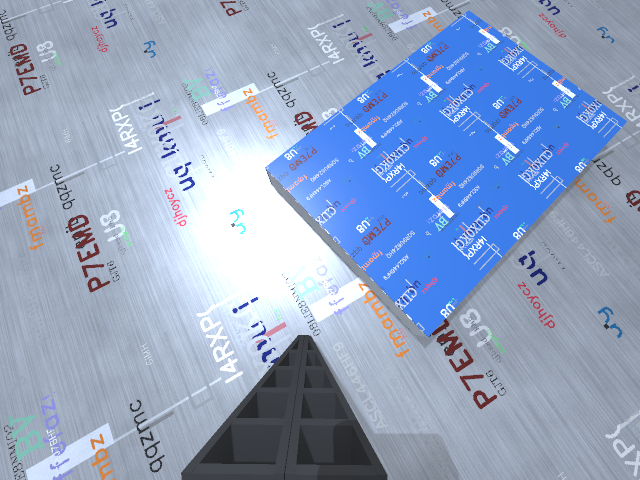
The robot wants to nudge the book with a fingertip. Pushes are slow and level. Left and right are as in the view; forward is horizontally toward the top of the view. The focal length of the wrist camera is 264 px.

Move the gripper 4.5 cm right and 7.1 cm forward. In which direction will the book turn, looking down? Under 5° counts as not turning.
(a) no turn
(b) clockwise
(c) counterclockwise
a

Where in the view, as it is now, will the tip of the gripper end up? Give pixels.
(373, 235)
